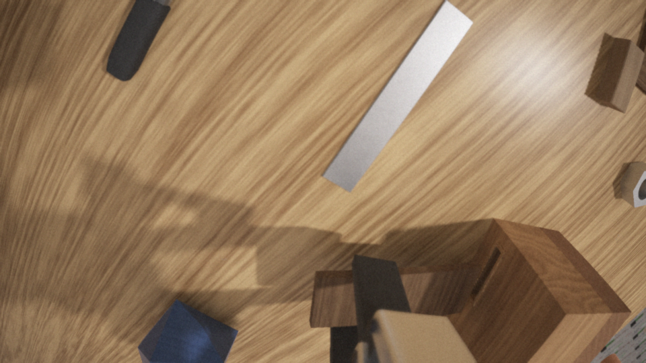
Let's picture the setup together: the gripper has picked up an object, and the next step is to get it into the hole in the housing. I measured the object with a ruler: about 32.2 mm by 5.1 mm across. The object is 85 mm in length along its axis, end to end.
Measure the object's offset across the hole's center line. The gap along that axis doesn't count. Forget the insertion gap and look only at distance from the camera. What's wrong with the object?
Too far from the camera.
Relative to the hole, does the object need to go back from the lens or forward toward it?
Forward toward the lens, 3.5 mm.
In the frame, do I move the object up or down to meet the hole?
up
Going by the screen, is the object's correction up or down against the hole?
The correction is up on the screen.
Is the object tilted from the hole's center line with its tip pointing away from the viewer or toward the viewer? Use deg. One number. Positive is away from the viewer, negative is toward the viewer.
3.5
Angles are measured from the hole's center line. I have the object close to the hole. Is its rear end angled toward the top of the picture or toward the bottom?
Bottom
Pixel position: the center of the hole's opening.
[484, 274]
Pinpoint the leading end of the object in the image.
[469, 288]
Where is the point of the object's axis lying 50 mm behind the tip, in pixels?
[384, 297]
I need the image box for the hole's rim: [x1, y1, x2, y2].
[469, 246, 500, 300]
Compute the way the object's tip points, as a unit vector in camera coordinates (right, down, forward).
[0.98, 0.03, 0.19]
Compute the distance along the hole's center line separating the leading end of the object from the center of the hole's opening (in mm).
6.2 mm
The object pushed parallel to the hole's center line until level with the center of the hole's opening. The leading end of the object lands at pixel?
[478, 289]
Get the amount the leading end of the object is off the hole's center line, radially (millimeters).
9.0 mm
